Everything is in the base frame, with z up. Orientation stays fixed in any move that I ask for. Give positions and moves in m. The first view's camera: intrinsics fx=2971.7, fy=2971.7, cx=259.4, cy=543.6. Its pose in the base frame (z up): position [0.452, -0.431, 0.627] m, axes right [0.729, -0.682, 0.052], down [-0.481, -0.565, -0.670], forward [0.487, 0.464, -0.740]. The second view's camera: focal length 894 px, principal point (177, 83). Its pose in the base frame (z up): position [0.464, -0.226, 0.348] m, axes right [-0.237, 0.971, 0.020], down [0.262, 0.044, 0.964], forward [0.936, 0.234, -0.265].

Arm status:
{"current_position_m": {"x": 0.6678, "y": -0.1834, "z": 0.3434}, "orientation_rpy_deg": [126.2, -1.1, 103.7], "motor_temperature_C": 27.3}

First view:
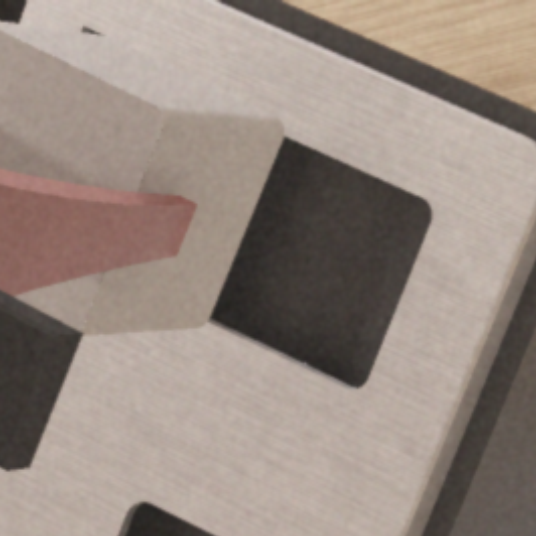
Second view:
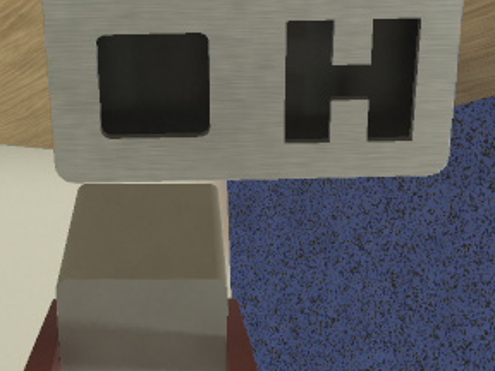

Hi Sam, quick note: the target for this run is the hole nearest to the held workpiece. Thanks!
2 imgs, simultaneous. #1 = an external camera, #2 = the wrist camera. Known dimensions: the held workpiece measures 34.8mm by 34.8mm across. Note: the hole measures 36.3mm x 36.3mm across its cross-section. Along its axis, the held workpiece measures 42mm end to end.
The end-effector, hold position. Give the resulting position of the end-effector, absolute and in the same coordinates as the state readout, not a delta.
{"x": 0.6678, "y": -0.1834, "z": 0.3434}
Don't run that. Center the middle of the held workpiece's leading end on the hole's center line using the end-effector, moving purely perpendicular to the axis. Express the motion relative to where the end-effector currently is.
{"x": -0.0077, "y": -0.0021, "z": -0.0109}
